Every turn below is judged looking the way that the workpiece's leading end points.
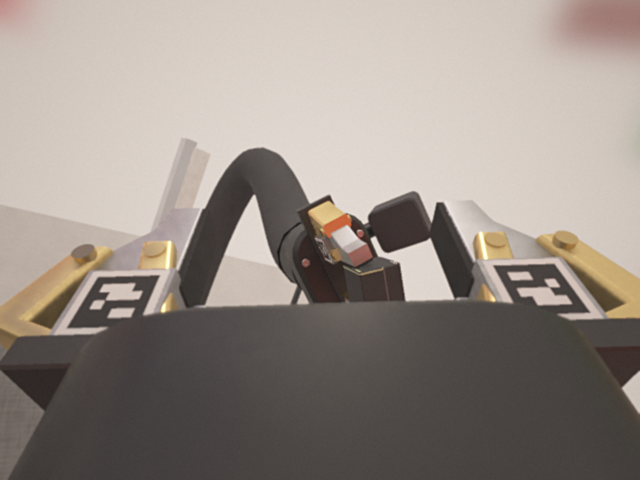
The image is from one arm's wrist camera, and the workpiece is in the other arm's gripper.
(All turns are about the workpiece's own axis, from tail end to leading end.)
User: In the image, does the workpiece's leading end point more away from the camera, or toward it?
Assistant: Toward
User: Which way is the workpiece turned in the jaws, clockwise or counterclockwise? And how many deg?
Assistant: Counterclockwise, 16°
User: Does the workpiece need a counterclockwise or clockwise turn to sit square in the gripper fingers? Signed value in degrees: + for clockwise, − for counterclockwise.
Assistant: 16
